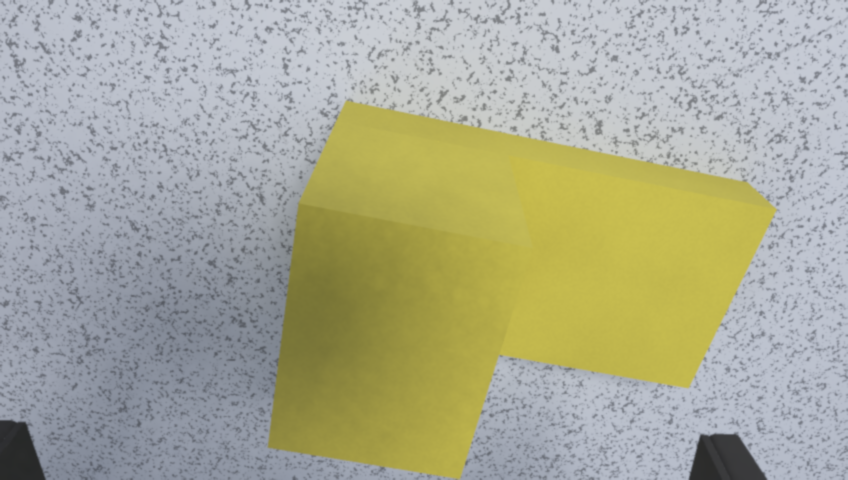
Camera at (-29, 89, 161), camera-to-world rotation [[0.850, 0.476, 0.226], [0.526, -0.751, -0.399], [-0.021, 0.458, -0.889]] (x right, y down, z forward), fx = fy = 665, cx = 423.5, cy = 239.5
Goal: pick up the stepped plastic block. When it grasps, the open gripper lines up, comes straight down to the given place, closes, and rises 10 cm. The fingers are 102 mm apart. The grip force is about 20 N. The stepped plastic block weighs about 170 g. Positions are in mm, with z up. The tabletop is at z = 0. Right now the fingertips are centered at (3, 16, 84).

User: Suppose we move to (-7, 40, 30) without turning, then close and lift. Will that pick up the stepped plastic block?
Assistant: Yes

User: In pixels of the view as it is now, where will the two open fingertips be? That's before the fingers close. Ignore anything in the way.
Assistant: (165, 175) and (646, 181)

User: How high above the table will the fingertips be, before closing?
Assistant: 30 mm

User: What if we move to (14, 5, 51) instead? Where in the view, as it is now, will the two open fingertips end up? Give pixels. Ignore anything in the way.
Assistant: (161, 394) and (644, 403)

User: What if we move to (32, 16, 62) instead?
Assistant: (246, 432) and (767, 442)
